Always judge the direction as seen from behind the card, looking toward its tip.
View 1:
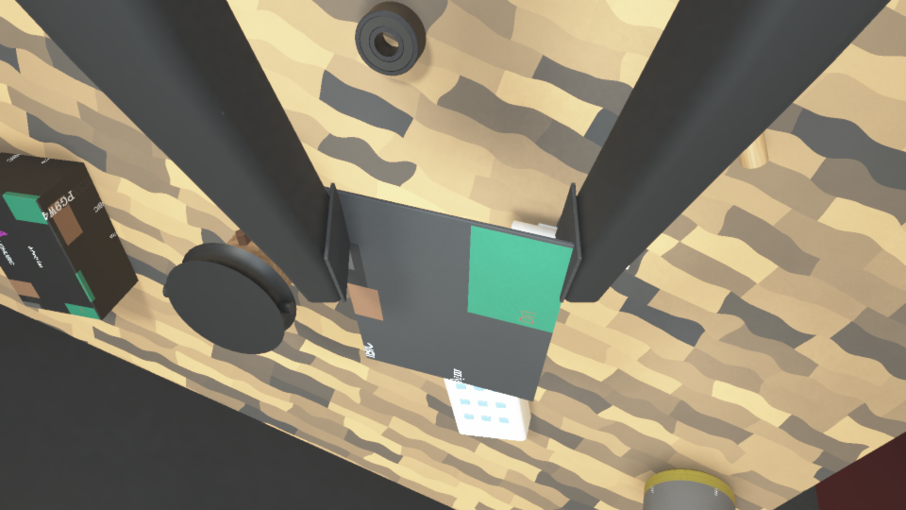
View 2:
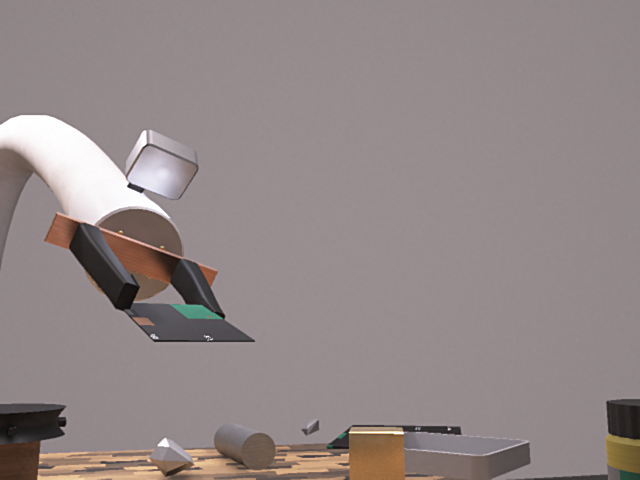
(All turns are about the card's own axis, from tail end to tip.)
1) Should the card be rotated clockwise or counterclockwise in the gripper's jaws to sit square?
Counterclockwise
